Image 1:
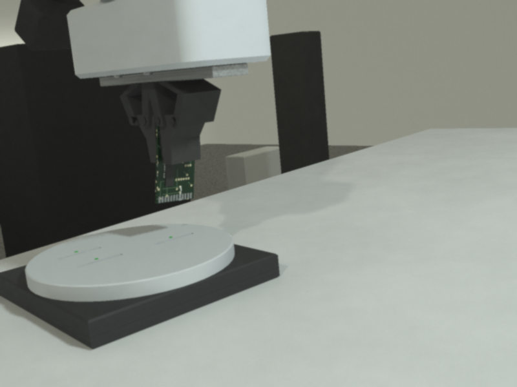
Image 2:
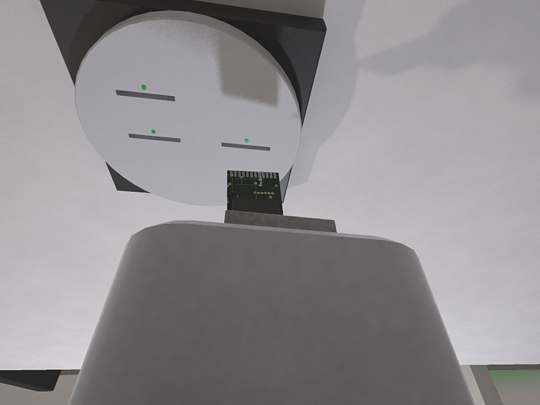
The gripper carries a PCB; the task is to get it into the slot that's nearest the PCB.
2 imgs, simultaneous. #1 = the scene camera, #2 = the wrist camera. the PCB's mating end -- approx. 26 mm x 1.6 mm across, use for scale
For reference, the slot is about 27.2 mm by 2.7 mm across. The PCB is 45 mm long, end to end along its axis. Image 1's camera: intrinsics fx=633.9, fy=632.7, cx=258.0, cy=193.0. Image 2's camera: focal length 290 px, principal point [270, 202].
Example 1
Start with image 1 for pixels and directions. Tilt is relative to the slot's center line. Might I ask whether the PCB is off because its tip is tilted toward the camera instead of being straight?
No
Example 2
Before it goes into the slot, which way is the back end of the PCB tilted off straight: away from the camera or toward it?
The back end is tilted 4° toward the camera.
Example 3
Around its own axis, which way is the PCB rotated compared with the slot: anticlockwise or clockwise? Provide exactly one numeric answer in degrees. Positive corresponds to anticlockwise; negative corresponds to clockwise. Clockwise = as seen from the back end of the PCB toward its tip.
-2
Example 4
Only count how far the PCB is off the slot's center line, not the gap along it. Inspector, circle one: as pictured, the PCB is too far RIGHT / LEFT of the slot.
Right
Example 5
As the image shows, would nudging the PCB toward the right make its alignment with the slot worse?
Yes
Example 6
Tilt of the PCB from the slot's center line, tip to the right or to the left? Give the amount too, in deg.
8° left
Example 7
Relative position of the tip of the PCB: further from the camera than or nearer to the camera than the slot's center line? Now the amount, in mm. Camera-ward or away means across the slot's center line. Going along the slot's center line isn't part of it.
4 mm further
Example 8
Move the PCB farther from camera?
No
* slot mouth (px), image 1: [174, 238]
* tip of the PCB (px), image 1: [174, 200]
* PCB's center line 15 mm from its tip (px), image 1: [175, 176]
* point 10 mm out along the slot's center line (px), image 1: [172, 222]
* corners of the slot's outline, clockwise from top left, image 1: [154, 243], [191, 232], [194, 233], [156, 244]
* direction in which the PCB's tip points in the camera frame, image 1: [-0.06, 0.97, 0.24]
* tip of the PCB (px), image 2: [253, 172]
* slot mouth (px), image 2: [245, 146]
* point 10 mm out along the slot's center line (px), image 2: [245, 158]
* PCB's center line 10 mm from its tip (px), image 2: [253, 188]
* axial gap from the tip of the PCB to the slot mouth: 22 mm
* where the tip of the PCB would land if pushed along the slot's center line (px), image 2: [254, 144]
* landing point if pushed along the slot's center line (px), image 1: [178, 236]
